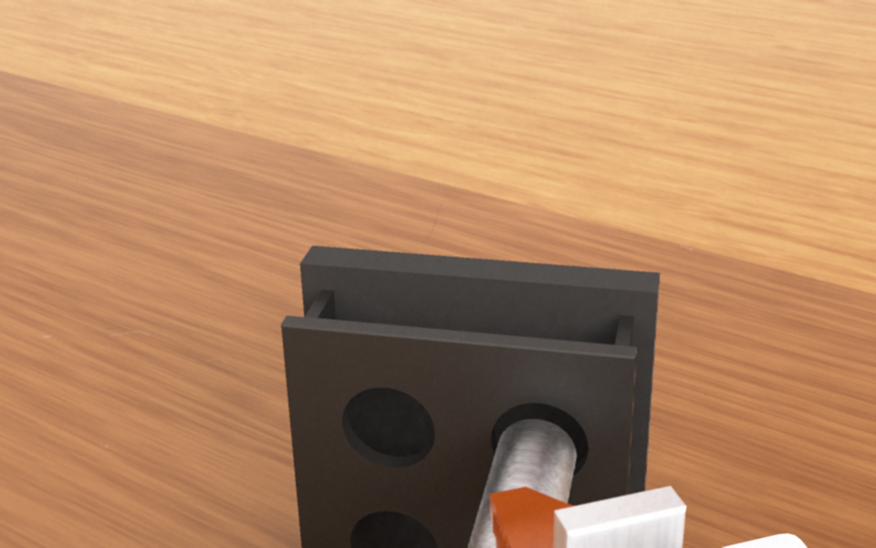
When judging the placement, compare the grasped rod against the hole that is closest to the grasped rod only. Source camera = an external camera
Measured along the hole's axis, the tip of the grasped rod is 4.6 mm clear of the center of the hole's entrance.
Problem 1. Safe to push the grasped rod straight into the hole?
Yes. It's lined up and straight, so guide it straight in.
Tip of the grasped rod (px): (536, 452)
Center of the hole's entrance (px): (539, 444)
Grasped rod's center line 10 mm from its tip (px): (530, 480)
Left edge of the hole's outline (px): (491, 431)
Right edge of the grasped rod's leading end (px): (575, 462)
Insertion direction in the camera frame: [0.21, -0.46, 0.86]
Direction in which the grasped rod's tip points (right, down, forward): [0.21, -0.46, 0.86]
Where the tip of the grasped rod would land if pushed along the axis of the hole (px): (539, 439)
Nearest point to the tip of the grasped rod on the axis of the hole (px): (536, 456)
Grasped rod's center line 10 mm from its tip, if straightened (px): (529, 480)
